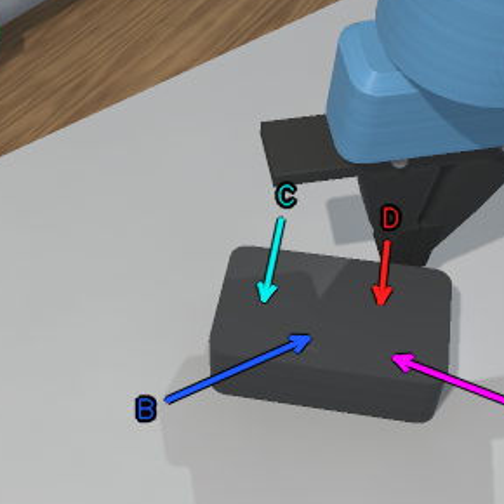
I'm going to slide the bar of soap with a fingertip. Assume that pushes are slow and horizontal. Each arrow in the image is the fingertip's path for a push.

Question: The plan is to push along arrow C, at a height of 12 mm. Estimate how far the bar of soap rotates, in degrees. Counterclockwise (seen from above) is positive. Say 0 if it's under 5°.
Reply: 27
